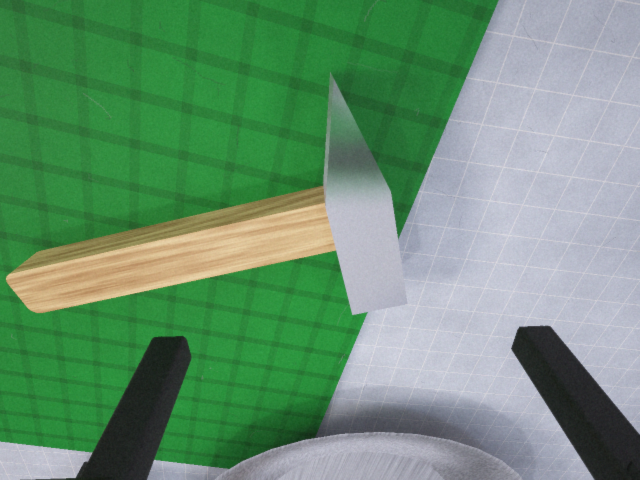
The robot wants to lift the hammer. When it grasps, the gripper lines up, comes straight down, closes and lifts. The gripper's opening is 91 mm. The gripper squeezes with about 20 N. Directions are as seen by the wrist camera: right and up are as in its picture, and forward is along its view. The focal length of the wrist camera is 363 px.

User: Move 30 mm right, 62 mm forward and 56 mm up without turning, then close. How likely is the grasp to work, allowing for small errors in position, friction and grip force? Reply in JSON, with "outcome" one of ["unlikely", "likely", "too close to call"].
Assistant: {"outcome": "likely"}

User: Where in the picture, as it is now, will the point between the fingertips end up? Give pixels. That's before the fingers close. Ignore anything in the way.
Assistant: (405, 177)

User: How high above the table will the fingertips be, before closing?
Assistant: 3 mm

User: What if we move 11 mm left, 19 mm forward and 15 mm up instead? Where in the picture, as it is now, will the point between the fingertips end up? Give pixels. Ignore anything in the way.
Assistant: (312, 278)

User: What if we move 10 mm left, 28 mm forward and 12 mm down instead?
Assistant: (317, 351)

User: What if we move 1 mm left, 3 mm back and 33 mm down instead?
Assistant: (349, 459)

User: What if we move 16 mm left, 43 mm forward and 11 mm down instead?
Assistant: (302, 336)
